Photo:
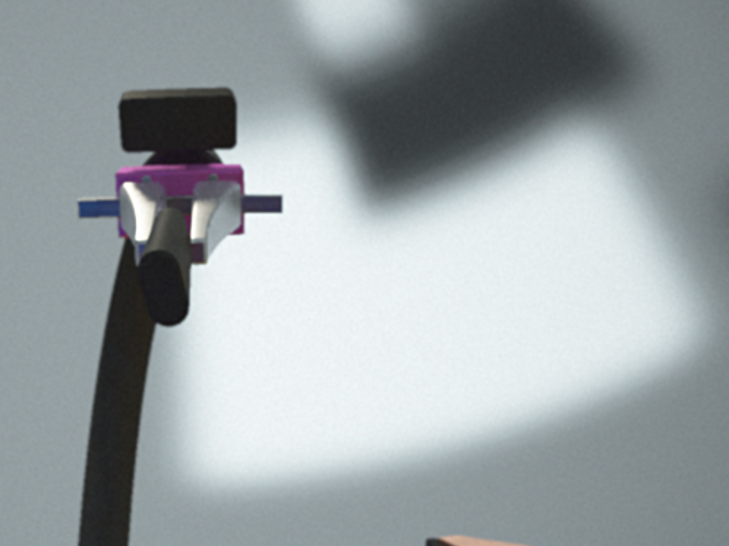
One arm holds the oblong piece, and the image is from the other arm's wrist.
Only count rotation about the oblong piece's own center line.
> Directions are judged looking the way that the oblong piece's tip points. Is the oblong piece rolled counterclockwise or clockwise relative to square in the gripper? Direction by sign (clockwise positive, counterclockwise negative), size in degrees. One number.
12.6

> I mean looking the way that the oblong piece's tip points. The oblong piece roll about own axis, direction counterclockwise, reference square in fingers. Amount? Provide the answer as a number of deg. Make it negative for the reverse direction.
-12.6
